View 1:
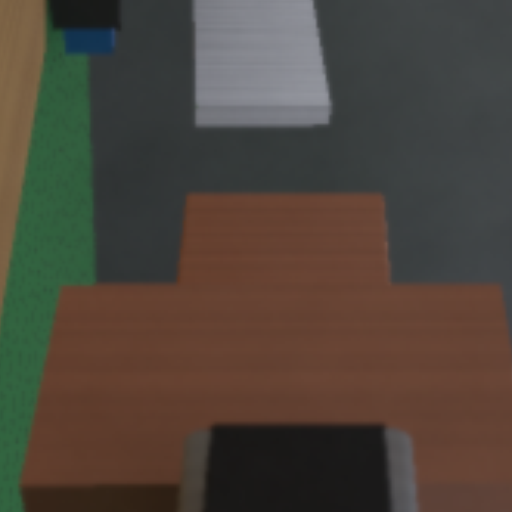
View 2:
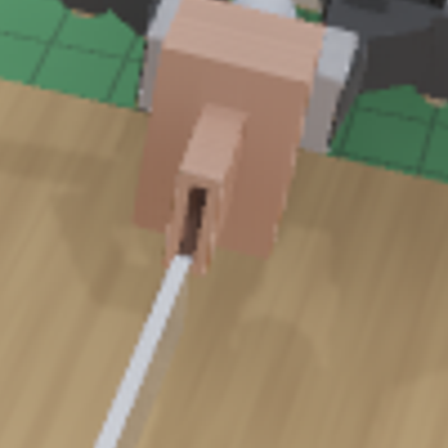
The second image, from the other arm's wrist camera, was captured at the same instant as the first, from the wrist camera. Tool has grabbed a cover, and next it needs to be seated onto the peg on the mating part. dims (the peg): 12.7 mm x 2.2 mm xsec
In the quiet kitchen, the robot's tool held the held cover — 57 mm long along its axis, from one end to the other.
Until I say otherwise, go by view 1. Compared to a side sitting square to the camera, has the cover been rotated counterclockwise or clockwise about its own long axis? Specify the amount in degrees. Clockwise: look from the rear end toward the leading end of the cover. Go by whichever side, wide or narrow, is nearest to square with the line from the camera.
Counterclockwise, 1°
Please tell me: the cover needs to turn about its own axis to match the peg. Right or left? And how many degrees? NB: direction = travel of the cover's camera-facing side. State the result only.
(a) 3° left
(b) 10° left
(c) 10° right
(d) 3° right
d
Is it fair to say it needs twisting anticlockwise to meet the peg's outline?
No
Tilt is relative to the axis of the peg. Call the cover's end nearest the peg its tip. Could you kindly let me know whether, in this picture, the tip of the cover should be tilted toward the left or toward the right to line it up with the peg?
The tip should be tilted toward the left.
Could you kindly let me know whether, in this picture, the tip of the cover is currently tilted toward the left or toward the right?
The tip is tilted toward the right.
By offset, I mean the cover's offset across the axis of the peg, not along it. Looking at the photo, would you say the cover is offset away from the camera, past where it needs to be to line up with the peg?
Yes
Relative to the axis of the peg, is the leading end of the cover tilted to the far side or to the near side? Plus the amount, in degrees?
Near side, 2°
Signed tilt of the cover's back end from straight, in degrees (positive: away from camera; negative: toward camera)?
+2°
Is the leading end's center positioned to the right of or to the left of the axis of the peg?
Right
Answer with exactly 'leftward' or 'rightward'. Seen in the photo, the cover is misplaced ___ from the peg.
rightward
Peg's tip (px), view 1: (263, 115)
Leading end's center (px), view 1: (285, 219)
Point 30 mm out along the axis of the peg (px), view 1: (285, 351)
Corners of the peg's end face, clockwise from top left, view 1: (196, 106), (330, 106), (328, 124), (195, 125)
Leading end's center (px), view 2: (191, 225)
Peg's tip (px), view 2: (179, 292)
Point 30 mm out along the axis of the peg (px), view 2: (231, 163)
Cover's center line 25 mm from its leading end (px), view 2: (225, 131)
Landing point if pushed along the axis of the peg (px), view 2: (168, 282)
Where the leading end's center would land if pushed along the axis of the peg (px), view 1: (275, 129)
